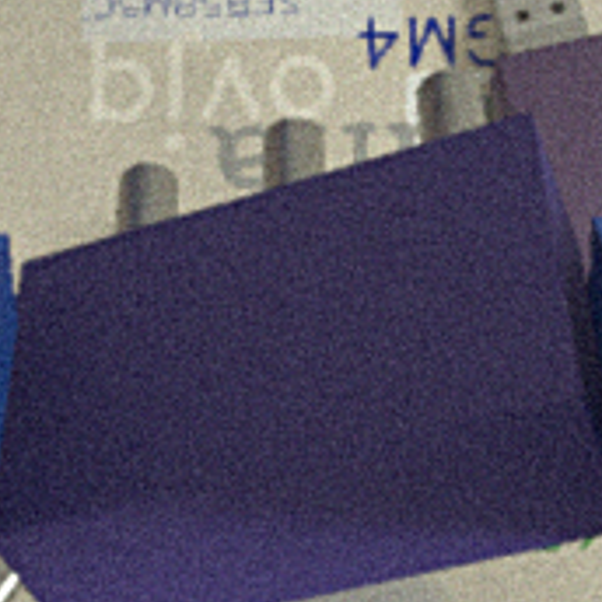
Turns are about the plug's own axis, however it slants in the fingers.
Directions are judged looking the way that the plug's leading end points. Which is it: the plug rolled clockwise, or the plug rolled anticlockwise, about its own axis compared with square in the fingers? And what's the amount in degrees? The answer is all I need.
19.4° anticlockwise
